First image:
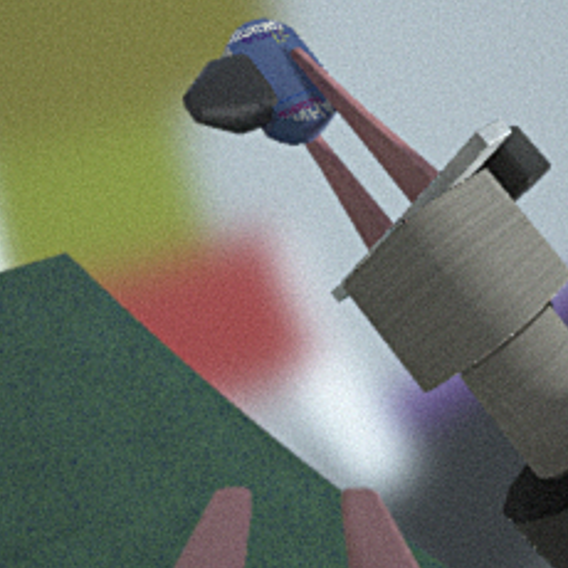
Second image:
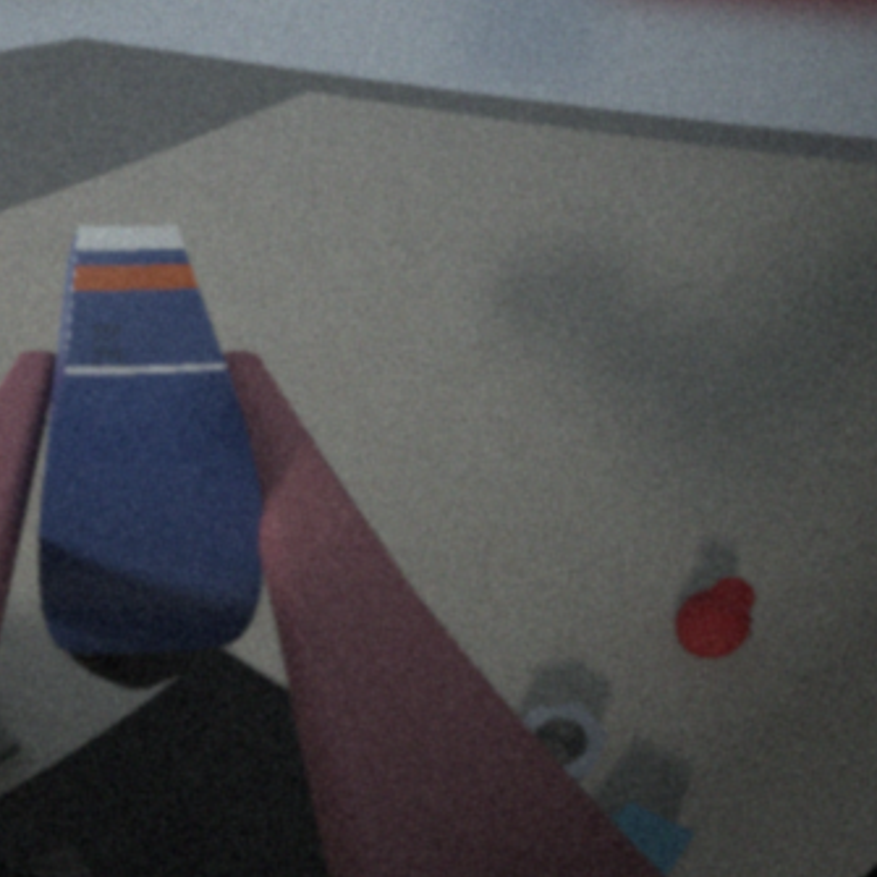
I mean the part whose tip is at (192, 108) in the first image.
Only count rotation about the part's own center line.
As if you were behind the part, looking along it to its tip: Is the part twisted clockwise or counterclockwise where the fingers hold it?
counterclockwise

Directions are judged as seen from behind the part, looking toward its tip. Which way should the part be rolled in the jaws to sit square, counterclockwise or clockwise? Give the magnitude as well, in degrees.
clockwise, 3 degrees

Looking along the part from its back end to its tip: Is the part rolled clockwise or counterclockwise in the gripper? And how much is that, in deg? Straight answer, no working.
counterclockwise, 3 degrees
